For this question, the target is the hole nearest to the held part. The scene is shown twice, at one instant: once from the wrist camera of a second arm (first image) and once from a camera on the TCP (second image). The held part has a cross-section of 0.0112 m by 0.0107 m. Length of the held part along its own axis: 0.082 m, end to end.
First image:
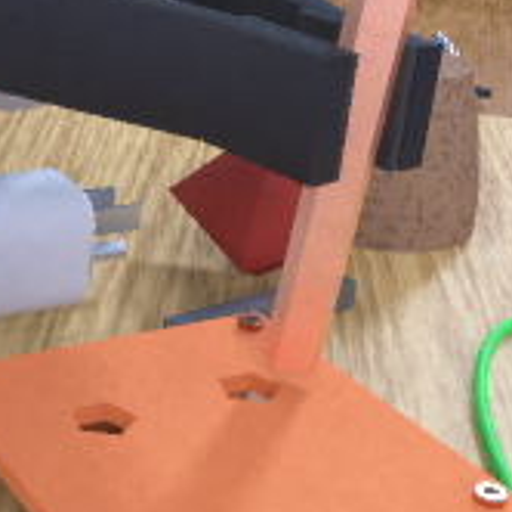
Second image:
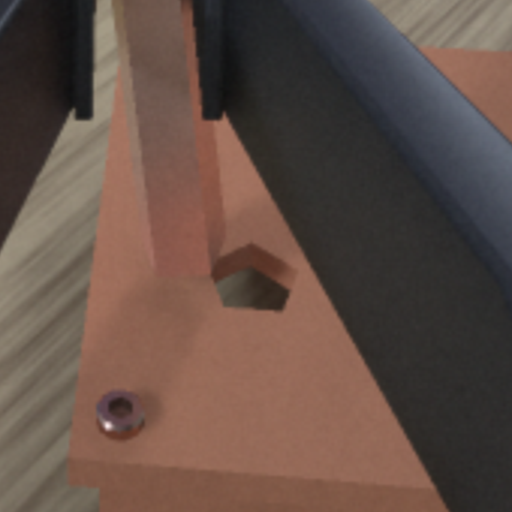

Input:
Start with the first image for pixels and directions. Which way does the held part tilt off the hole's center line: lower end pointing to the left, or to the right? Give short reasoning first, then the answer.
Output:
Lower end at [291, 361]
50 mm back along its center line: [357, 101]
If it were straight, that would be at [330, 102]
The difference has a component of 27.8 px to the right
At about 5.85 px/mm, that's 27.8 / 5.85 = 4.8 mm
Its top leans asin(4.8 / 50) = 6° that way, so its lower end points to the left
Answer: Left
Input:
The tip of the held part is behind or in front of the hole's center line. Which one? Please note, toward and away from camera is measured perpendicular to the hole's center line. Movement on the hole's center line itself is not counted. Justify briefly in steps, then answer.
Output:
The first image: lower end at [291, 361], hole at [249, 387]
The second image: lower end at [183, 248], hole at [252, 278]
Let g be the gap along the axis, d the offset away from the first image's camera, and s the offset to the right in the first image
s ≈ 7.2 mm
In the first image it looks 5.9 mm out along the axis: 0.89 g + 0.46 d - 0.01 s = 5.9
In the second image it looks 2.6 mm out along the axis: 0.74 g - 0.55 d + 0.39 s = 2.6
Solving: g = 3.8 mm, d = 5.5 mm
Answer: Behind
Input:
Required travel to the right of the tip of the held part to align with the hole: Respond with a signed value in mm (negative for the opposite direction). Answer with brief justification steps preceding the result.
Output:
Lower end at [291, 361], hole at [249, 387]
Gap along the axis ≈ 3.9 mm
Pushed straight in, it lands at [288, 379]
Its miss has a component of 37.9 px to the right
Scale that way ≈ 5.28 px/mm
Offset = 37.9 / 5.28 = 7.2 mm
Answer: -7.2
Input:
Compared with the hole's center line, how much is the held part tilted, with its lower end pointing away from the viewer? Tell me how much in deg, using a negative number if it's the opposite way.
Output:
-4
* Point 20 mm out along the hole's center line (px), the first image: [262, 290]
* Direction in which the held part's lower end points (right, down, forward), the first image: [-0.15, 0.89, 0.44]
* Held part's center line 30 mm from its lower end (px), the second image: [160, 47]
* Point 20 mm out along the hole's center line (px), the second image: [258, 147]
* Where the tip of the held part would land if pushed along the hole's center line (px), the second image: [183, 272]
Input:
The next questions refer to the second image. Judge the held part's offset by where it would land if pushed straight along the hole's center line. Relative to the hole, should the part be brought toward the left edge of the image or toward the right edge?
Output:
It should be brought toward the right edge.
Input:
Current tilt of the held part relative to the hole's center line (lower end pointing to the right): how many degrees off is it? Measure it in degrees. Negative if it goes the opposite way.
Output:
+7
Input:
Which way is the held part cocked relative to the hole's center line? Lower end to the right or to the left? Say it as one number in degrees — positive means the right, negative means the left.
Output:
+7
